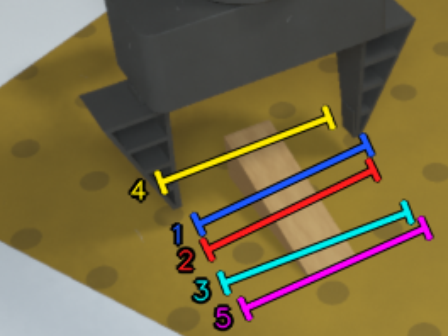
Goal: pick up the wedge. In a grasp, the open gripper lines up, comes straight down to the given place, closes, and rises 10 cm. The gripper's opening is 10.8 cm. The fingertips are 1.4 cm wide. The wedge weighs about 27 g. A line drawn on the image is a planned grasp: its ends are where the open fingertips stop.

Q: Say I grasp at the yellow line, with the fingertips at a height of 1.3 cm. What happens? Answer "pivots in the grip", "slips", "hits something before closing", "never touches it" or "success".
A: success
